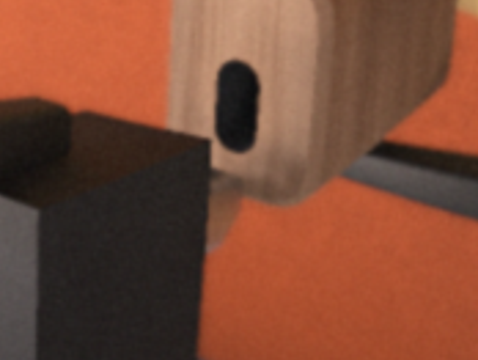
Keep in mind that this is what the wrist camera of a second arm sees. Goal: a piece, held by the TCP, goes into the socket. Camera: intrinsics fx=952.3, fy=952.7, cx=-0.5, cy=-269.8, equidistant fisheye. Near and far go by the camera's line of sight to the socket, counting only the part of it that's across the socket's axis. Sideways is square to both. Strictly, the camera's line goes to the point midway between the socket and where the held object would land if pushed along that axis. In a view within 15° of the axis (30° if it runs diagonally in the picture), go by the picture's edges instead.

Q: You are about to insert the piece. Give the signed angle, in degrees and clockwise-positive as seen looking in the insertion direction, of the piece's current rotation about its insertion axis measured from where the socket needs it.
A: -4°

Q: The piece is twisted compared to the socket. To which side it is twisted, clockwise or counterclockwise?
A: Counterclockwise

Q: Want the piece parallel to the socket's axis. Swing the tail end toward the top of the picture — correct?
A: No

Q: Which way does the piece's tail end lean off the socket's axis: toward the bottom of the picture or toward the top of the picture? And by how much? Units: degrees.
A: 3° up

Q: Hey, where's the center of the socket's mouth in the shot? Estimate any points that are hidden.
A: (236, 107)

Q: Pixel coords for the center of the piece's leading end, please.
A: (233, 195)

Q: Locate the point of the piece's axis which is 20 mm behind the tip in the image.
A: (115, 255)

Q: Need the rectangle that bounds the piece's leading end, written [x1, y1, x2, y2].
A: [224, 174, 243, 216]

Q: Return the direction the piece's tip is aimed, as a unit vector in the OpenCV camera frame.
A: [0.73, 0.07, 0.68]

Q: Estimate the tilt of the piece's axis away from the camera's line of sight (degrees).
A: 38

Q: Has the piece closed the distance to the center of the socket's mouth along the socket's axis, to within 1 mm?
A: Yes

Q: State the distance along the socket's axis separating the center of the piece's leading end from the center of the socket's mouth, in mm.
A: 0

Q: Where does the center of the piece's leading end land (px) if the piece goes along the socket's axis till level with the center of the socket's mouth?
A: (235, 194)
